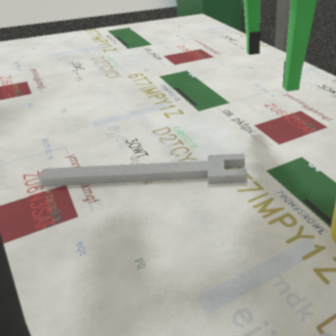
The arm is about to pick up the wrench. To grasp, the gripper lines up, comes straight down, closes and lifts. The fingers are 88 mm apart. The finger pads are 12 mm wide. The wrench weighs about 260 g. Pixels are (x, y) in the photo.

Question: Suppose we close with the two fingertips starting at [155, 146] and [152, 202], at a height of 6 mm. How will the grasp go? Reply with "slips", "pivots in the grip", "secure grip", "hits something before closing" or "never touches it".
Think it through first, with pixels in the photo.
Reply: Way in: clear.
The fingers overlap it by 3 mm from their tips.
Width at the pads: 16 mm
Once gripped, the pads press on it head-on.
Weight: about 260 g
Center of mass: [155, 171], 1 mm horizontally from the middle of where it's gripped
The pads can hold that.
Answer: secure grip
